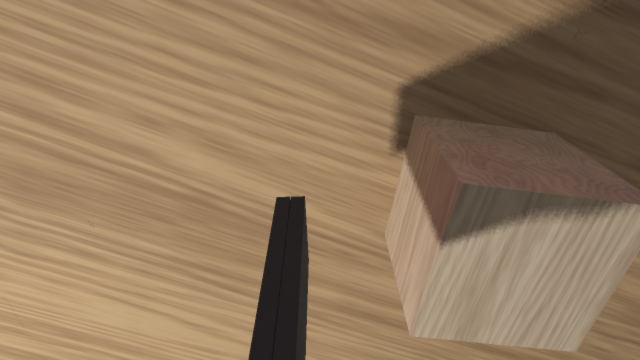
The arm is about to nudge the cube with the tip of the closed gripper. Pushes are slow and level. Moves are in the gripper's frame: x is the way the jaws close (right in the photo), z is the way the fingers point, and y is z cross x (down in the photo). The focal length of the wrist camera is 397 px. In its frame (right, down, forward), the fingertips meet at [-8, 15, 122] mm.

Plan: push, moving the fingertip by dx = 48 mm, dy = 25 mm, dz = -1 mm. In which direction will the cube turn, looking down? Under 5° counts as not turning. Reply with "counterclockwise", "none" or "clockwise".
counterclockwise
